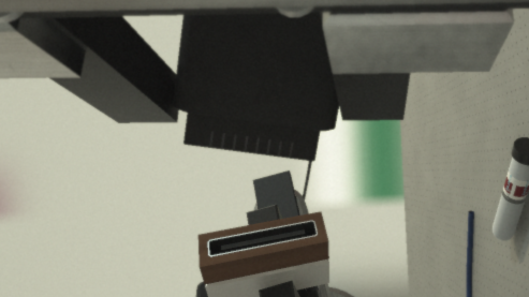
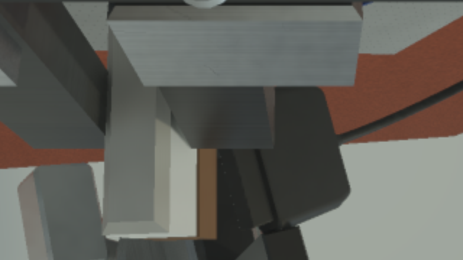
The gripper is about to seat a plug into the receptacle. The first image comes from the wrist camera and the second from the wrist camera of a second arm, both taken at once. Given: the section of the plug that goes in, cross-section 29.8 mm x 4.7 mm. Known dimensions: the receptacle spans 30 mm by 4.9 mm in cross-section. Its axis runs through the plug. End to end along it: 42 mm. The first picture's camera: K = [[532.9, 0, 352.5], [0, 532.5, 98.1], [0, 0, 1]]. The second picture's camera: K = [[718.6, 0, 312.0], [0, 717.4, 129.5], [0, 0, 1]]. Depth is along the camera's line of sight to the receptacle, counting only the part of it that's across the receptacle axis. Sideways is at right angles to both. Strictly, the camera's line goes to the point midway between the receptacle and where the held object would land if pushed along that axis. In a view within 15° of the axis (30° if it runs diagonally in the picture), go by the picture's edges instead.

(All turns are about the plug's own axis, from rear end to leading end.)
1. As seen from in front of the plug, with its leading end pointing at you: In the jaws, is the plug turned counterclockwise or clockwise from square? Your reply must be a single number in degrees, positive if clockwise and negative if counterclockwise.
10
